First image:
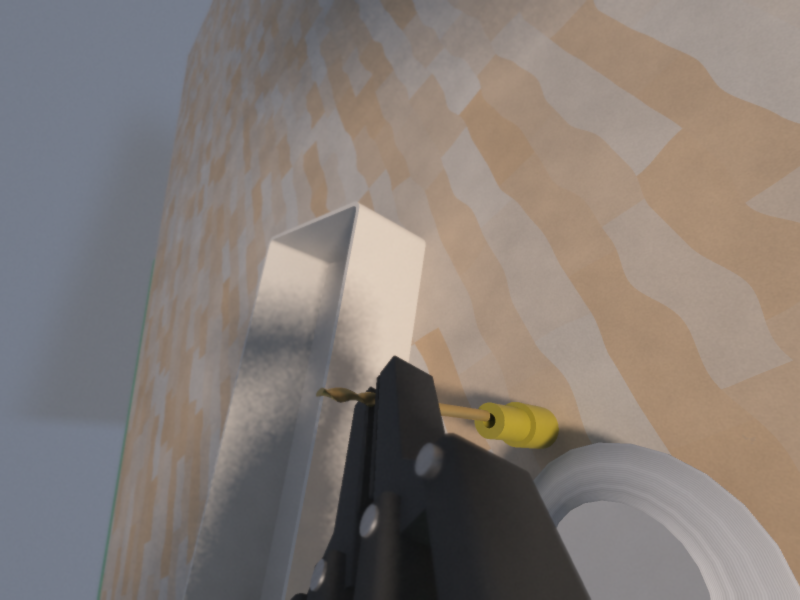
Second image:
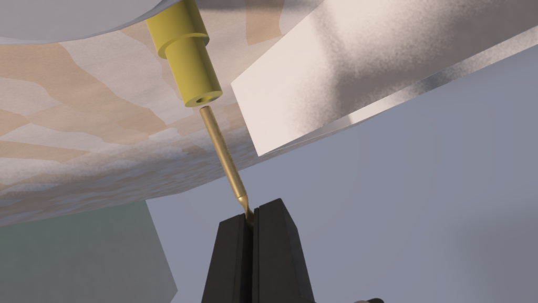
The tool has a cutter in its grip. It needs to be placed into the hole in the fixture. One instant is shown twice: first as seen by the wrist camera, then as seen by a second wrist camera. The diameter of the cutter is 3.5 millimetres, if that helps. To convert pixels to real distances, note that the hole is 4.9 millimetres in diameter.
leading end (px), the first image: [486, 415]
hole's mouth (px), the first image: [489, 420]
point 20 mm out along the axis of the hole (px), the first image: [451, 415]
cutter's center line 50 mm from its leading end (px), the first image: [364, 398]
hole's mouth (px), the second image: [204, 99]
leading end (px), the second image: [204, 107]
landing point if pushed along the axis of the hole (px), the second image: [201, 101]
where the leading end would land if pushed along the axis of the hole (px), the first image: [489, 416]

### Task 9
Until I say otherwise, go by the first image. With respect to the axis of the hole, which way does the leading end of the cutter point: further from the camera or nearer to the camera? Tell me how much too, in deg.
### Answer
nearer, 2°

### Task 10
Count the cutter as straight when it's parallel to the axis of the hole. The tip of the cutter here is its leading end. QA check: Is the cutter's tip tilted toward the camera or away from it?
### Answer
The tip is tilted 2° toward the camera.

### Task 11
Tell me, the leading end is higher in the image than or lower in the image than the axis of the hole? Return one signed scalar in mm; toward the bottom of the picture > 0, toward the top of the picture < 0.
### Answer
-1.3

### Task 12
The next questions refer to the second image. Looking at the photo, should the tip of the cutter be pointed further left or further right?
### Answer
It should be pointed further right.

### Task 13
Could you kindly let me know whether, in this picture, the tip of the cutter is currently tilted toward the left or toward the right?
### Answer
The tip is tilted toward the left.
